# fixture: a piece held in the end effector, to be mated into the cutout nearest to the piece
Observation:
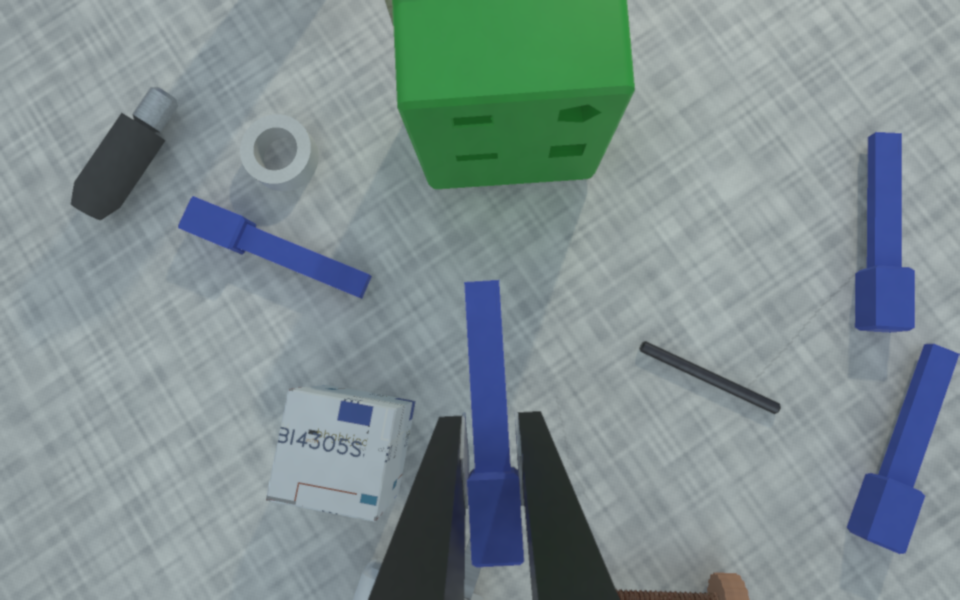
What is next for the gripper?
It's lined up and straight, so push it straight in.
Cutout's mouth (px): [472, 121]
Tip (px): [482, 282]
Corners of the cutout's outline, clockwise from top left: [452, 118], [491, 115], [492, 124], [454, 127]
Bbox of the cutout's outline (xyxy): [452, 115, 492, 127]
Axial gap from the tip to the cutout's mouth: 4.06 cm
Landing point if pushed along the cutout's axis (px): [472, 121]
